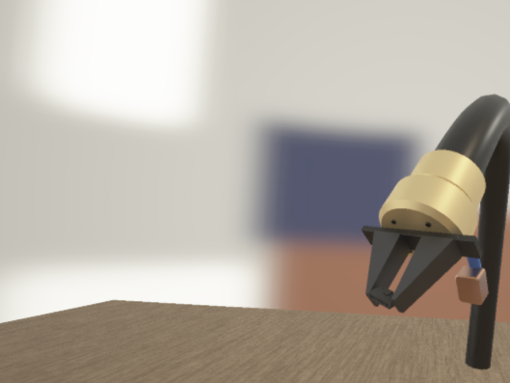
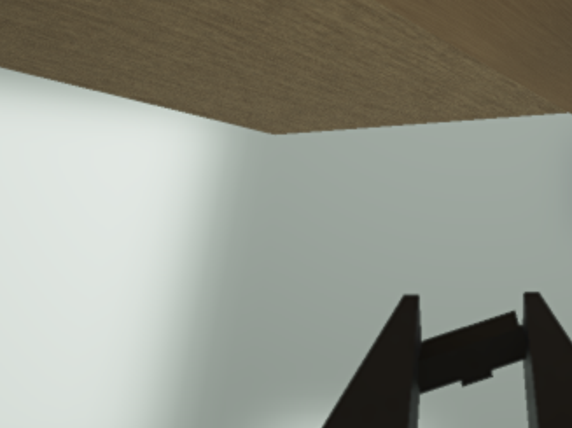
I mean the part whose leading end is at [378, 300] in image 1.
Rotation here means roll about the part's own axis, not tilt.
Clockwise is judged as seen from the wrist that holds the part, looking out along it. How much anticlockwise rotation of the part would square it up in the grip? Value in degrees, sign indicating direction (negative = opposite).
-15.5
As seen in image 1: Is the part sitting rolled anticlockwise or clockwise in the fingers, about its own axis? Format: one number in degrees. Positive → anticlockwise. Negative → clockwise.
-15.5
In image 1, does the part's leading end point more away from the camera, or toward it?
toward
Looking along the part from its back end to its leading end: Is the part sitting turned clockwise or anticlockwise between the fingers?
anticlockwise
